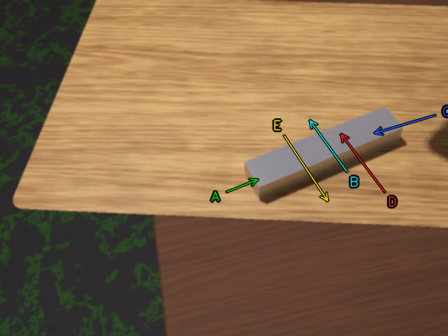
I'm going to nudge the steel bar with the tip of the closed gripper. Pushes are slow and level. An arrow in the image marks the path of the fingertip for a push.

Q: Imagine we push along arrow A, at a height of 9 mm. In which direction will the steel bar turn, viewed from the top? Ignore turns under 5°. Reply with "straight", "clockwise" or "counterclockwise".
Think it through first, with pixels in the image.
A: The push goes from [226, 191] to [257, 179].
In the image, it goes mostly right.
The center of mass is at [324, 151].
The push's line passes through the center of mass.
Pushing right, through the center of mass, slides it with almost no turn.
Answer: straight
